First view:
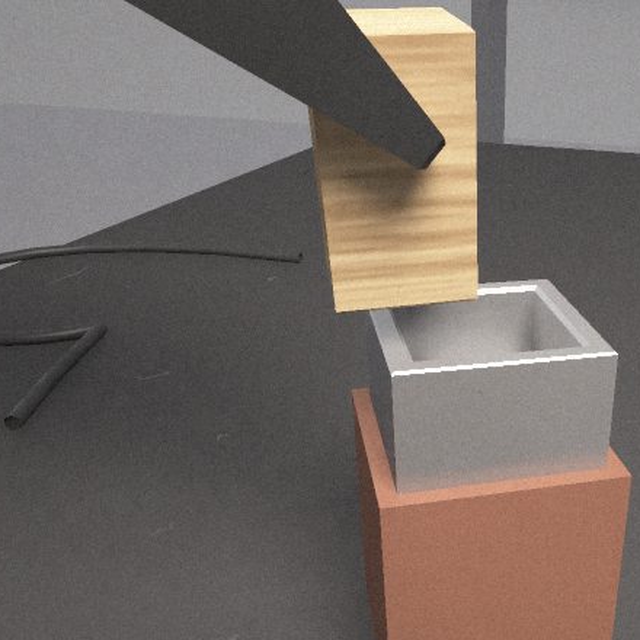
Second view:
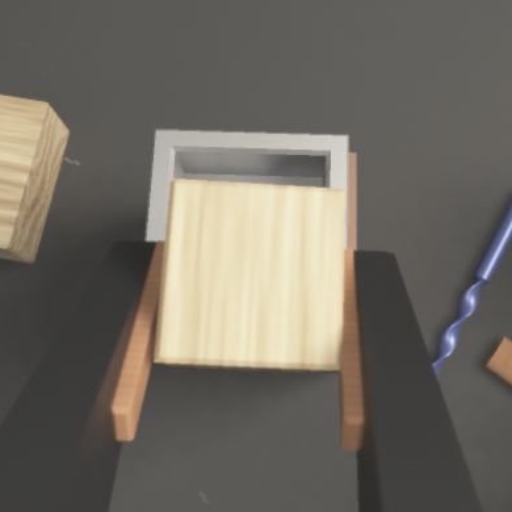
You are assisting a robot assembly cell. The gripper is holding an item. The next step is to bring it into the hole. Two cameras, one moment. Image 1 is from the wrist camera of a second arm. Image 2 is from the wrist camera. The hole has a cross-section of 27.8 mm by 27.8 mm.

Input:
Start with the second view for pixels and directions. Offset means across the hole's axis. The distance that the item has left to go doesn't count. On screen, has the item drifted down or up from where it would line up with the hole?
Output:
Down
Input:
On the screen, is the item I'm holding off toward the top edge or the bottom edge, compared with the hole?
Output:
bottom
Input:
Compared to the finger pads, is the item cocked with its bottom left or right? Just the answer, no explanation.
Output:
left
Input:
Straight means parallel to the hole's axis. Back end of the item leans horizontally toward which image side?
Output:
Right
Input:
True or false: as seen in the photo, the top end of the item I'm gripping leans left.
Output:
False
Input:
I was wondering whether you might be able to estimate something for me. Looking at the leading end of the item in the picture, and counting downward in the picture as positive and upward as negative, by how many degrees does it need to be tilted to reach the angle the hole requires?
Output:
+2°
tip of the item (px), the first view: (398, 280)
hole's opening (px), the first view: (480, 319)
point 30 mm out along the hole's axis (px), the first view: (482, 134)
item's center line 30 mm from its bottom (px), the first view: (384, 81)
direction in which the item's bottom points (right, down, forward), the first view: [0.00, 0.83, 0.56]
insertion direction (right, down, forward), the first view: [-0.02, 0.87, 0.50]
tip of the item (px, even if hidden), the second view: (246, 301)
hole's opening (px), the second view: (247, 226)
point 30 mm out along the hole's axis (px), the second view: (238, 181)
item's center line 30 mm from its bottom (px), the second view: (251, 279)
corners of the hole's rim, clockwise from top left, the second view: (174, 149), (326, 154), (324, 308), (162, 304)
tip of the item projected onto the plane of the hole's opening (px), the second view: (248, 307)
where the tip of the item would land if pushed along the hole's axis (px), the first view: (400, 327)
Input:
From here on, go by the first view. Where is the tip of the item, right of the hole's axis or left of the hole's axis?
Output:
left
